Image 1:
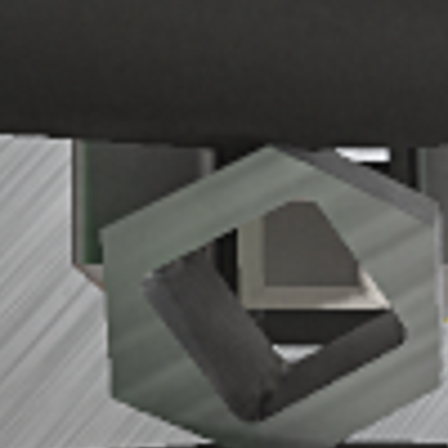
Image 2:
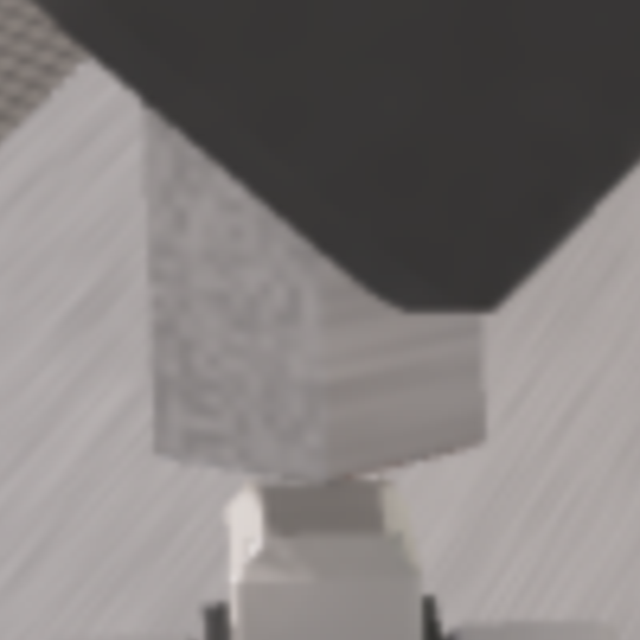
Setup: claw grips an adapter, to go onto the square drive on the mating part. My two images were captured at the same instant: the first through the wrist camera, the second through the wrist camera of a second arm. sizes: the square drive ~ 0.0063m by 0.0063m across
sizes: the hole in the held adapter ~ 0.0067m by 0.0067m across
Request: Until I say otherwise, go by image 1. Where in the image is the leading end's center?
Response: (312, 269)

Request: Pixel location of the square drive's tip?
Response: (312, 243)

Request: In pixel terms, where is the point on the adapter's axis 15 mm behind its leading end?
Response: (290, 294)

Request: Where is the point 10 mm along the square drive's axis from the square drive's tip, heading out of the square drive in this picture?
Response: (297, 238)

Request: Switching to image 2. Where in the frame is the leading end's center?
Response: (313, 424)

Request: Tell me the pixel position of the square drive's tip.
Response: (321, 507)

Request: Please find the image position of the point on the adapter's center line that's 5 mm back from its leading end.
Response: (310, 284)

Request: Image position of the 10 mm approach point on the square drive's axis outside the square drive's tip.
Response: (315, 231)

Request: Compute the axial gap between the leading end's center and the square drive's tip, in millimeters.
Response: 3

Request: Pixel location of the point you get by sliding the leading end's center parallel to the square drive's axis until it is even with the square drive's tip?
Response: (315, 492)

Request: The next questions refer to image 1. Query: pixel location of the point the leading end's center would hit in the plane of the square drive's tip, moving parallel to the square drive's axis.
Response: (315, 269)

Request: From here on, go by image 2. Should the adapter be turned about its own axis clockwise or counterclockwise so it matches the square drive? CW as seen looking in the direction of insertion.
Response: Clockwise

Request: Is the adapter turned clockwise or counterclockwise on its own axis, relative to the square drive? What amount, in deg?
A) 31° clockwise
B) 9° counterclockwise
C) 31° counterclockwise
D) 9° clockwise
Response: C

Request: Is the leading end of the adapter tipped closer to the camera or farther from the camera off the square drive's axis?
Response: Closer

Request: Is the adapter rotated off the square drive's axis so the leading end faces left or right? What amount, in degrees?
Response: 0°

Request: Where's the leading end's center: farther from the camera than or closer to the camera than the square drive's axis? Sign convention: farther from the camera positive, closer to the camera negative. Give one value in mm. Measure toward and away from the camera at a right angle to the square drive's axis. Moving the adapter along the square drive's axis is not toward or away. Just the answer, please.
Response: 1

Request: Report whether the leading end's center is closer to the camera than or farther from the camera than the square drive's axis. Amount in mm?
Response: 1 mm farther

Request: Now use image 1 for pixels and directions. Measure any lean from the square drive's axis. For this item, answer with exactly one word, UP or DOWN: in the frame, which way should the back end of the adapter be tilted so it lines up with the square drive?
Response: UP

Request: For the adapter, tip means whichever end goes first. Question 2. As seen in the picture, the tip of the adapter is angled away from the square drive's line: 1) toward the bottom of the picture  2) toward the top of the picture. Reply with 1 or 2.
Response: 2
